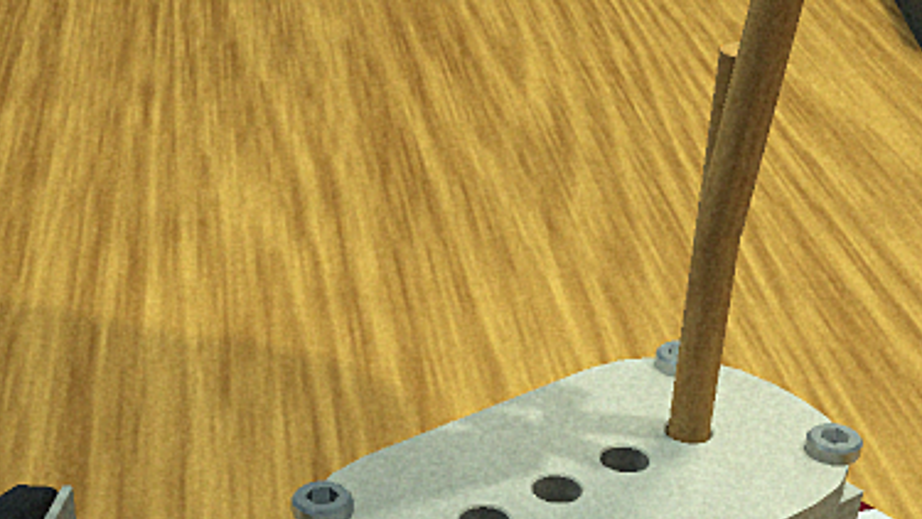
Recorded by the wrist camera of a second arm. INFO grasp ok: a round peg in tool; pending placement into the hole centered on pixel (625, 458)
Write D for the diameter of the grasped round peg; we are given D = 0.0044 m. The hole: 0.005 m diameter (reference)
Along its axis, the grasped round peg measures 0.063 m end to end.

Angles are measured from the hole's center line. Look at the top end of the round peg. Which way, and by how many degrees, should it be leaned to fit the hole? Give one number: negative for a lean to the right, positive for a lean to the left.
+6°
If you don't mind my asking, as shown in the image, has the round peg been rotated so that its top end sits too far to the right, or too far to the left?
Its top end sits 6° too far to the right.
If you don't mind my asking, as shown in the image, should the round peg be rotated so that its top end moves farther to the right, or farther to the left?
Its top end should move 6° farther to the left.
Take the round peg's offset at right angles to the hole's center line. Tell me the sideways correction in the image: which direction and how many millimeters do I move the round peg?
Left, 6.0 mm
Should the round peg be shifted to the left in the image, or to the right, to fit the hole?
It should be shifted to the left.
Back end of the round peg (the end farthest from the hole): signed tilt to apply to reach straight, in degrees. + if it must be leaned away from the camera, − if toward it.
-7°
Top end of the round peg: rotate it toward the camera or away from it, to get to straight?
Toward
